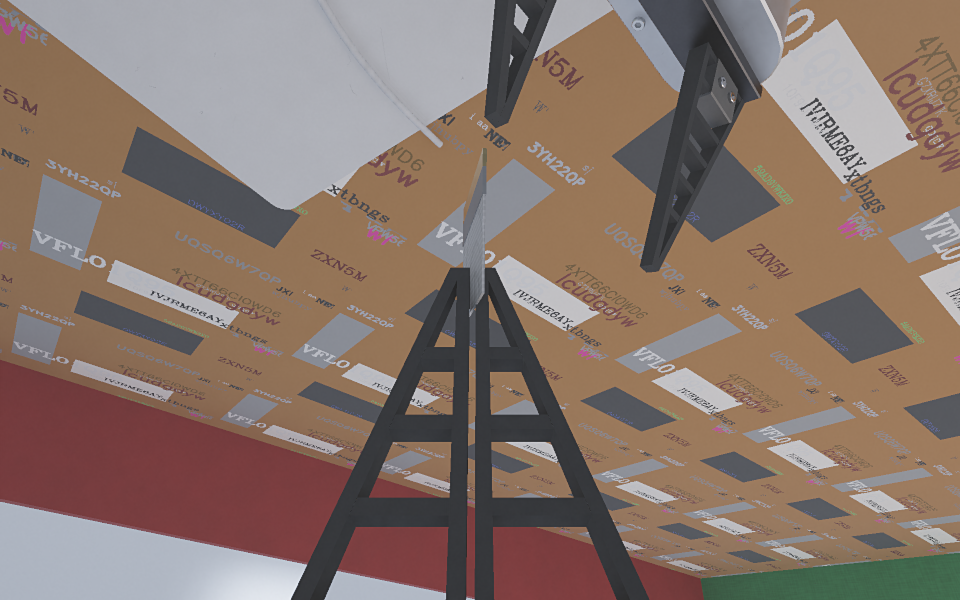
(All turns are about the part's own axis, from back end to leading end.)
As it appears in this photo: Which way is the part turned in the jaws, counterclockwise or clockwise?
clockwise
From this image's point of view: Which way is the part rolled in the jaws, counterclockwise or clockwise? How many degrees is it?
clockwise, 9°
